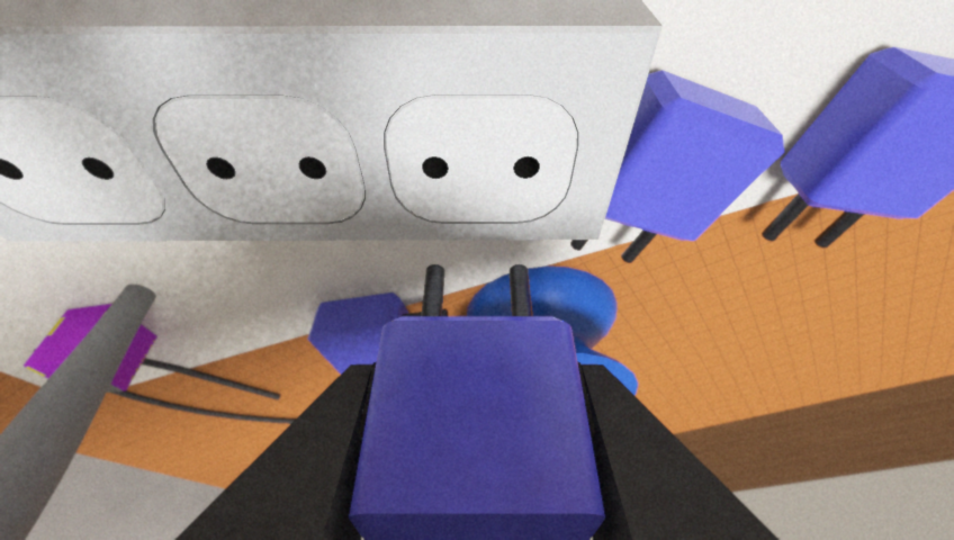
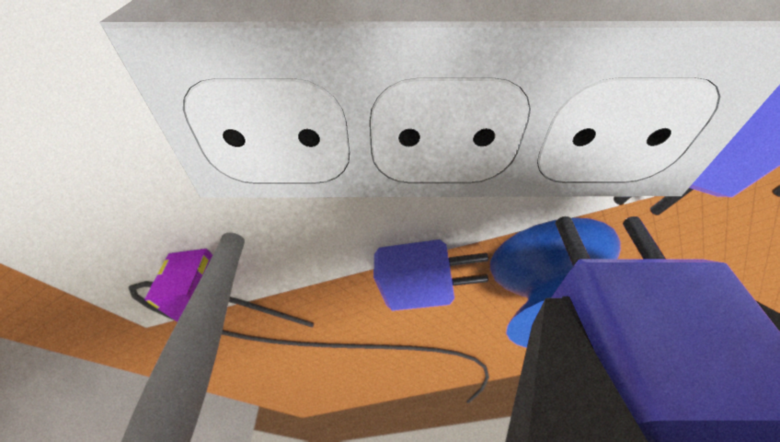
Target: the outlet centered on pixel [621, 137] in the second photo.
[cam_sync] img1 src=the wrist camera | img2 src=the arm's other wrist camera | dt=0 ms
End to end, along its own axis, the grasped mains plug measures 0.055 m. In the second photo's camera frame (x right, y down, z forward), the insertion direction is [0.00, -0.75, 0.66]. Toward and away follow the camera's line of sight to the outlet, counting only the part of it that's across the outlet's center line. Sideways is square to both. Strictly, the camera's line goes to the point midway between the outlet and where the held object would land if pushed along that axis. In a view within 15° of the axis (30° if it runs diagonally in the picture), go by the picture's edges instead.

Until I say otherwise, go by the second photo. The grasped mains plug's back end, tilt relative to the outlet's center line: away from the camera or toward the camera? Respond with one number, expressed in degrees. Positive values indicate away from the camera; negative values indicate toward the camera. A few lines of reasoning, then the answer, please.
If it were straight, the grasped mains plug would be seen about 55° from end-on
It's seen about 55° from end-on
Its back end leans 55 - 55 = 0°
So: 0

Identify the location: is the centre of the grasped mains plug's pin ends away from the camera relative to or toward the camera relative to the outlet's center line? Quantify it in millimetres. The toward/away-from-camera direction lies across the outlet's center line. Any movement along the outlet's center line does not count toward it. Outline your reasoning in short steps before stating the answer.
The second photo: tip at (596, 220), outlet at (621, 137)
The first photo: tip at (477, 269), outlet at (480, 167)
Let g be the gap along the axis, d the offset away from the second photo's camera, and s the offset to the right in the second photo
s ≈ -15.0 mm
In the second photo it looks 15.9 mm out along the axis: 0.73 g + 0.68 d + 0.07 s = 15.9
In the first photo it looks -1.3 mm across the axis (right is positive): 0.67 d + 0.74 s = -1.3
Solving: g = 9.6 mm, d = 14.6 mm
So: 14.6 mm away

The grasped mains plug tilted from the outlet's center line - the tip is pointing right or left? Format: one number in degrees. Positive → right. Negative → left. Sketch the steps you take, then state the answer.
Tip at (596, 220)
50 mm back along its center line: (704, 422)
If it were straight, that would be at (705, 422)
The difference has a component of 0.9 px left
At about 6.5 px/mm, that's 0.9 / 6.5 = 0.1 mm
Its back end leans asin(0.1 / 50) = 0° that way
So: 0

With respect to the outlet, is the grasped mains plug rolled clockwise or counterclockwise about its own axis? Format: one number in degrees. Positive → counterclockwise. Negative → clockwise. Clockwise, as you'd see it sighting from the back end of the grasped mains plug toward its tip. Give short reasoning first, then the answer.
Across its tip, its midline runs from (555, 220) to (637, 220)
Matched to the outlet, that would run from (555, 220) to (637, 220)
So it's rolled about 0°
So: 0
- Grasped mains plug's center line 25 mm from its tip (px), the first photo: (477, 366)
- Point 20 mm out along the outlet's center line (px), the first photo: (482, 234)
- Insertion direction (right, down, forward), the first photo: [0.00, -0.75, 0.66]
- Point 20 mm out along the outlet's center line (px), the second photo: (662, 191)
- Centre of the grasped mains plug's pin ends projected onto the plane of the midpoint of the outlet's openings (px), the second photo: (583, 196)
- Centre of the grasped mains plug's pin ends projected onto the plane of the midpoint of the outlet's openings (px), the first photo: (476, 239)

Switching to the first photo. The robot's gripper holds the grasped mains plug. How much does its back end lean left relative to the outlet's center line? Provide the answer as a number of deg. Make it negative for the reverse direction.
0

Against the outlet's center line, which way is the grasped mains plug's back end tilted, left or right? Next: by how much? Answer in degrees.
0°
